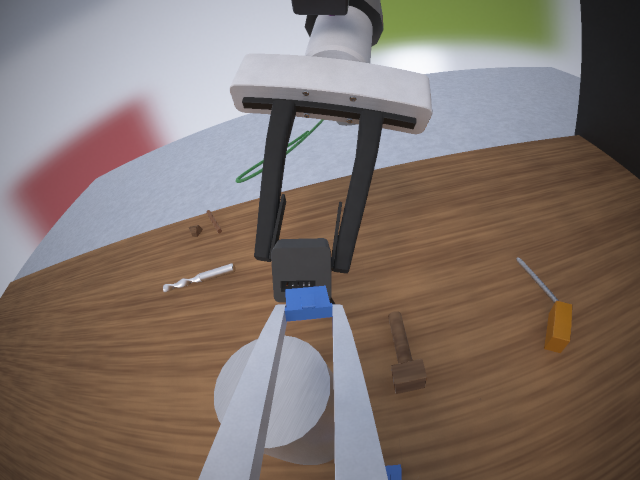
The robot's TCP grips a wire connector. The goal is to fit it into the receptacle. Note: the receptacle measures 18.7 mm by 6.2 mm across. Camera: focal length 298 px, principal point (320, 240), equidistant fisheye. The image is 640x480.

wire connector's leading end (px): (305, 291)
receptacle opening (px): (298, 286)
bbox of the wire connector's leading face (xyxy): [285, 285, 325, 298]
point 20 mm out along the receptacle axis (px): (296, 300)
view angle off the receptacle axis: 20 degrees
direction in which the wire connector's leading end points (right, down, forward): [-0.13, -0.46, 0.88]
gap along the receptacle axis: 25.2 mm
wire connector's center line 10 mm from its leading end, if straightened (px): (305, 300)
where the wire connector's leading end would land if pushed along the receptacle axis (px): (306, 275)
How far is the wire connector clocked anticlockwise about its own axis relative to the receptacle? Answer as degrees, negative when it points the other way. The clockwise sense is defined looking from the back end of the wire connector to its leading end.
1
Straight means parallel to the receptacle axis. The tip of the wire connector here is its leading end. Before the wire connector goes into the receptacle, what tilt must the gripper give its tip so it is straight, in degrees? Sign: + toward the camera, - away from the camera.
-17°
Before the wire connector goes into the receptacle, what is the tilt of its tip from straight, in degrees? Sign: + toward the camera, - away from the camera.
+17°
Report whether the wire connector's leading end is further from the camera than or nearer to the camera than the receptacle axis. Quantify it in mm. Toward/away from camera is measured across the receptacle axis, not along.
nearer, 6.5 mm
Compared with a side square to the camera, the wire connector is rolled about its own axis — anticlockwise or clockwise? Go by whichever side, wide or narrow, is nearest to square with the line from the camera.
clockwise
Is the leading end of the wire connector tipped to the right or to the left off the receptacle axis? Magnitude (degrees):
left, 8 degrees
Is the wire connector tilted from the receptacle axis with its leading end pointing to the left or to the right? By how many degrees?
left, 8 degrees
